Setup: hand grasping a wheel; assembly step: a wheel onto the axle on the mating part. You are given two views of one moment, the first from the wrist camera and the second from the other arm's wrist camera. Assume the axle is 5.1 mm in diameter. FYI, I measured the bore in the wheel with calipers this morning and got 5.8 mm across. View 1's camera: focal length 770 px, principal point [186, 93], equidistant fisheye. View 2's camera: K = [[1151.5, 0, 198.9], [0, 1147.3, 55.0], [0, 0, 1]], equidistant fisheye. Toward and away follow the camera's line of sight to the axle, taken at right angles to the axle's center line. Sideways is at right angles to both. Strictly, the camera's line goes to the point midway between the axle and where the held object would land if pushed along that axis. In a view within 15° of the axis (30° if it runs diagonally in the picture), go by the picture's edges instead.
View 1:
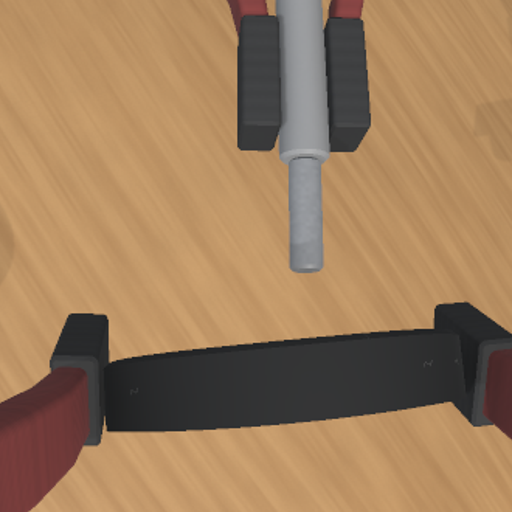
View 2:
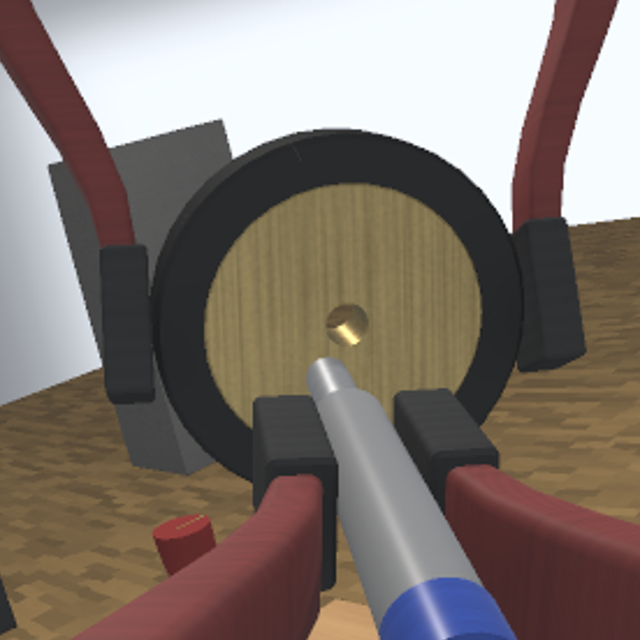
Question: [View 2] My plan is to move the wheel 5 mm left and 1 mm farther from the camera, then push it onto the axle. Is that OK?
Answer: No. Swing the wheel's tail end 4° right and 3° farther from the camera, pivoting on its leading end. Then make that move, and slide it straight on.
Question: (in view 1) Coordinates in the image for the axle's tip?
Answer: [306, 270]
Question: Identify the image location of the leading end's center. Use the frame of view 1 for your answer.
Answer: [281, 354]
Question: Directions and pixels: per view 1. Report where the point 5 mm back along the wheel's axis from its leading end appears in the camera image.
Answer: [284, 388]
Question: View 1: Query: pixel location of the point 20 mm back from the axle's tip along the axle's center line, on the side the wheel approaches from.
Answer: [306, 403]
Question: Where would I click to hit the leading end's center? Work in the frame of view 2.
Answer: [347, 324]
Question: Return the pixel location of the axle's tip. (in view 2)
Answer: [326, 376]
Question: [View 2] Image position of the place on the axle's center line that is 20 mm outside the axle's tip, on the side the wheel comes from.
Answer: [309, 336]
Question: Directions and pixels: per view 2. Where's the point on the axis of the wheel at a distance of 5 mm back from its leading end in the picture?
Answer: [338, 316]
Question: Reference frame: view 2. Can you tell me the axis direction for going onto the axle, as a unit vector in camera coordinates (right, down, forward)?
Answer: [0.01, 0.00, -1.00]
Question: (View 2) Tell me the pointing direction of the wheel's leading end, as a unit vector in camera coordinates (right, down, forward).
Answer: [0.10, 0.01, -0.99]
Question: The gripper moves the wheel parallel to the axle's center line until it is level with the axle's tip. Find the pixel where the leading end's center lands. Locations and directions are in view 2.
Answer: [362, 349]
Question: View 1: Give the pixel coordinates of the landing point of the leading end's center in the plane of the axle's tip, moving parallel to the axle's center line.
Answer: [281, 266]
